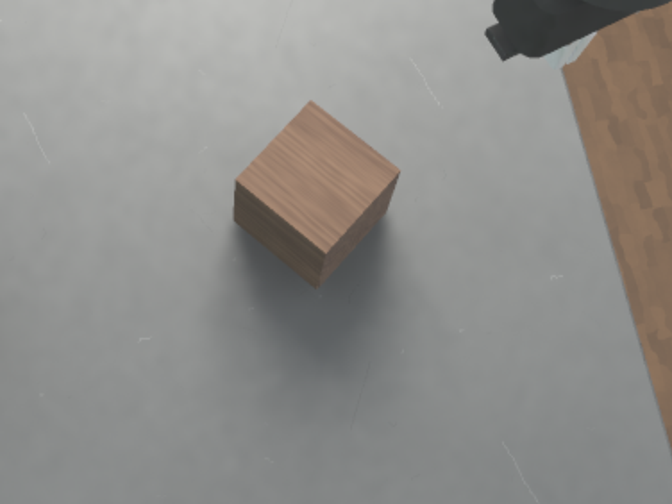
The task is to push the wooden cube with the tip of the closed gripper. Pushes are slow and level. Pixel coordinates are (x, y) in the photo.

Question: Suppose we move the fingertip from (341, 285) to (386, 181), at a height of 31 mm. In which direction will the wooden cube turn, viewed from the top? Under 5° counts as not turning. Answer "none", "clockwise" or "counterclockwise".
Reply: counterclockwise
